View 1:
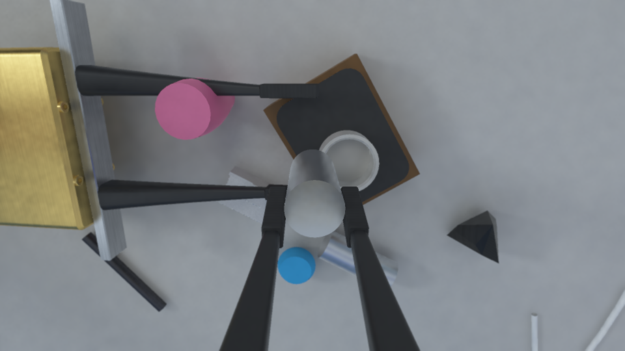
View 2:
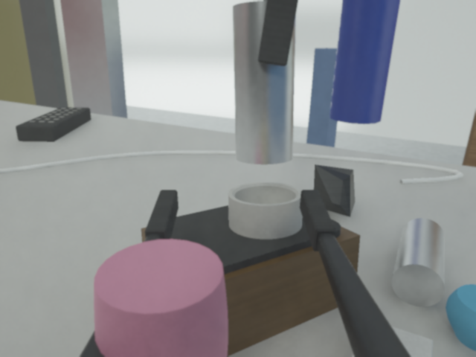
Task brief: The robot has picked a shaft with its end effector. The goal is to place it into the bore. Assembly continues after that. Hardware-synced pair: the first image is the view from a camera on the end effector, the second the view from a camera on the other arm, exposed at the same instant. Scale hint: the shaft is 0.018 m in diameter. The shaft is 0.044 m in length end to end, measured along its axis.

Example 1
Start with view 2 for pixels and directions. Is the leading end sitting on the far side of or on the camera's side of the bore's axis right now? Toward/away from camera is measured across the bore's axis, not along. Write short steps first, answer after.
View 2: leading end at [264, 157], bore at [265, 192]
View 1: leading end at [312, 170], bore at [348, 164]
Let g be the gap along the axis, d the offset away from view 2's camera, and s the offset to the right in view 2
s ≈ -0.4 mm
In view 2 it looks 11.1 mm out along the axis: 0.95 g + 0.32 d = 11.1
In view 1 it looks -14.5 mm across the axis (right is positive): 0.87 d - 0.49 s = -14.5
Solving: g = 17.4 mm, d = -16.9 mm
So: camera's side
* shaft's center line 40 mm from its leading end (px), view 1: [314, 204]
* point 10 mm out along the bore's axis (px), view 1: [351, 170]
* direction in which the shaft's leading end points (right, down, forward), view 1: [-0.01, -0.27, 0.96]
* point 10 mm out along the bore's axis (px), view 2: [265, 166]
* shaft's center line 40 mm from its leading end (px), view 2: [264, 21]
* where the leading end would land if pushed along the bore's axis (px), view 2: [264, 208]
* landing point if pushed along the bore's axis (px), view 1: [311, 161]

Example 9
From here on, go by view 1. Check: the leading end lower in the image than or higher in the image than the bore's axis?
higher

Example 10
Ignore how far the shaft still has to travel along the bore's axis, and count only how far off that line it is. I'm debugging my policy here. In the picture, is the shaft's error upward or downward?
Upward
